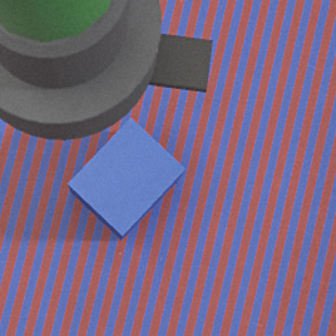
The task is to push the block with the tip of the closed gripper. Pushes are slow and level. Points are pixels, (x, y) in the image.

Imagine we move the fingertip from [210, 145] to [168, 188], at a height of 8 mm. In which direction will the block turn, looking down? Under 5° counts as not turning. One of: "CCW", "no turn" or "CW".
CW
